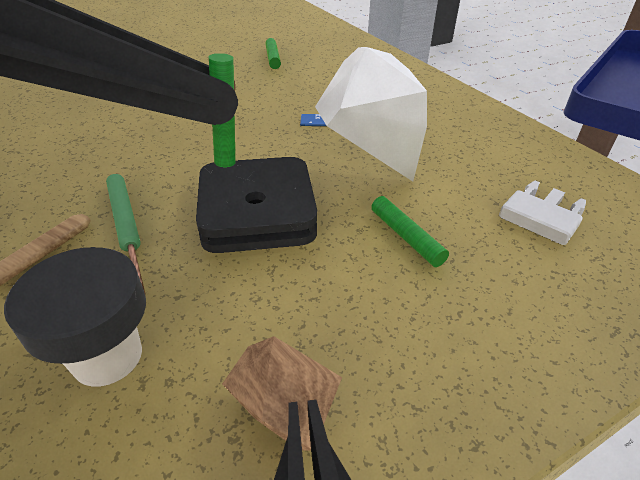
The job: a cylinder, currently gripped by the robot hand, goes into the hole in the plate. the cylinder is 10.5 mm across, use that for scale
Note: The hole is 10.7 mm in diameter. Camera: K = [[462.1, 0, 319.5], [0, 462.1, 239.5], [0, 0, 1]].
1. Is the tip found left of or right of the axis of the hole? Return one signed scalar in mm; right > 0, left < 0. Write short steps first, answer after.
Tip at (224, 161), hole at (255, 197)
Gap along the axis ≈ 21.6 mm
Pushed straight in, it lands at (230, 197)
Its miss has a component of 25.0 px left
Scale that way ≈ 1.92 px/mm
Offset = 25.0 / 1.92 = 13.0 mm
Answer: -13.0
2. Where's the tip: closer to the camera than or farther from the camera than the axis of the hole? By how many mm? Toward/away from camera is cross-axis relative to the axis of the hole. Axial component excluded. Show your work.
Tip at (224, 161), hole at (255, 197)
Gap along the axis ≈ 21.6 mm
Pushed straight in, it lands at (230, 197)
Its miss has a component of 3.2 px farther from the camera
Scale that way ≈ 1.12 px/mm
Offset = 3.2 / 1.12 = 2.9 mm
Answer: Farther, 2.9 mm
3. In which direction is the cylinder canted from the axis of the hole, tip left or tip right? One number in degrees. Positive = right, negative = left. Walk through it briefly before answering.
Tip at (224, 161)
50 mm back along its center line: (221, 59)
If it were straight, that would be at (210, 60)
The difference has a component of 11.0 px right
At about 2.39 px/mm, that's 11.0 / 2.39 = 4.6 mm
Its top leans asin(4.6 / 50) = 5° that way, so its tip points left
Answer: -5
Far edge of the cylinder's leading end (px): (224, 156)
